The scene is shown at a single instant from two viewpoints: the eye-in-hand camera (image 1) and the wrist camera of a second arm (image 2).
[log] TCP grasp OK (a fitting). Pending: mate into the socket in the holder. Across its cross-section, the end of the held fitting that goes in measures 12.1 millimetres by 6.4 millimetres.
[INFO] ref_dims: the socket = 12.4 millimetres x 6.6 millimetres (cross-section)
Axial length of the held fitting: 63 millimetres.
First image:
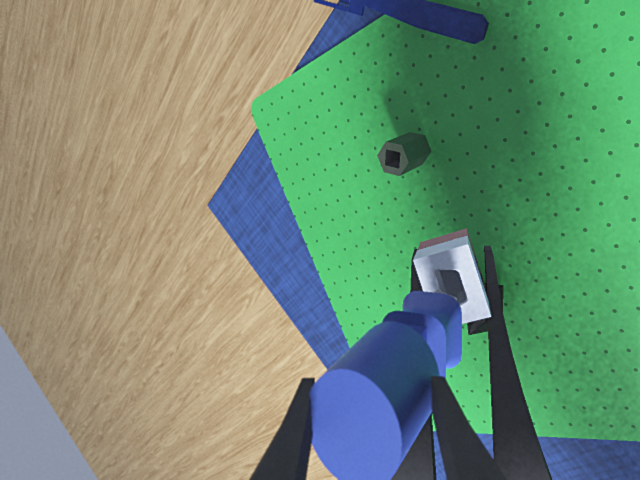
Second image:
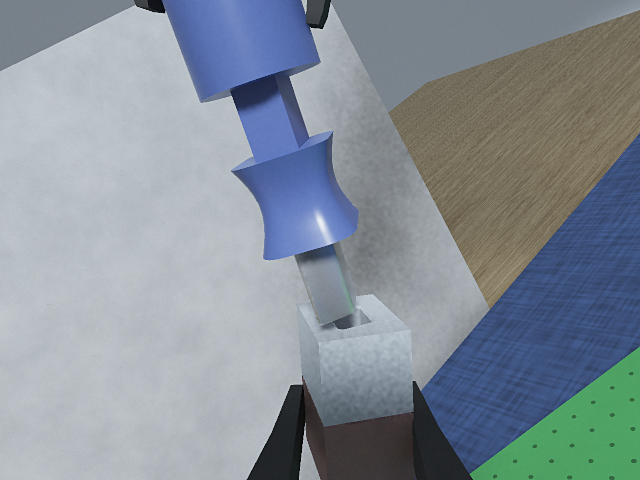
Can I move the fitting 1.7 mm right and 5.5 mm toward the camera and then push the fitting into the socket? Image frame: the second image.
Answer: No. That move goes the wrong way. Swing the fitting's back end 15° right and 4° away from the camera, pivoting on its tip. Turn it 18° counterclockwise, as seen from its back end. Shift the fitting 1.7 mm right and 5.5 mm away from the camera. Then slide it straight in.
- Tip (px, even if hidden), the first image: (446, 310)
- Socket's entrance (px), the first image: (451, 288)
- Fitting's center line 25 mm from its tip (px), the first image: (417, 347)
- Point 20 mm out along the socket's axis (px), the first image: (450, 308)
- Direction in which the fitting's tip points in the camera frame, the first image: [0.48, -0.24, 0.84]
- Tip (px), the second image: (338, 307)
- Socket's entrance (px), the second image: (348, 315)
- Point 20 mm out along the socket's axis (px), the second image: (343, 208)
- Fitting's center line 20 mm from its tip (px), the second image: (301, 199)
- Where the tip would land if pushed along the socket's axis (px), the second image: (339, 326)
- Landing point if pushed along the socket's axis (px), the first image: (447, 307)

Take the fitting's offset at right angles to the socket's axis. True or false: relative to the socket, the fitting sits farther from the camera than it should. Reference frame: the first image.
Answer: True

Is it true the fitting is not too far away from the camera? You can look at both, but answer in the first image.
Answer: No
